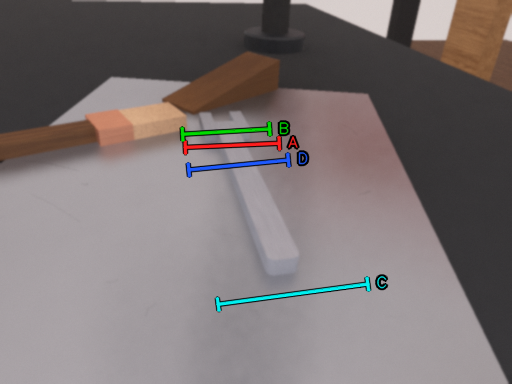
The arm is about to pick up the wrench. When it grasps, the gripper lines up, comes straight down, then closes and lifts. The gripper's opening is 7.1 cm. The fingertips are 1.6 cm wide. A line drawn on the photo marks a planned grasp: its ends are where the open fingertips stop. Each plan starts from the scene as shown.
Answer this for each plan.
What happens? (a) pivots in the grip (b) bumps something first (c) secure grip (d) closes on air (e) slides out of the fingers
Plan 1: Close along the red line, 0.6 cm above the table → c
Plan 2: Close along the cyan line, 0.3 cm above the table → d
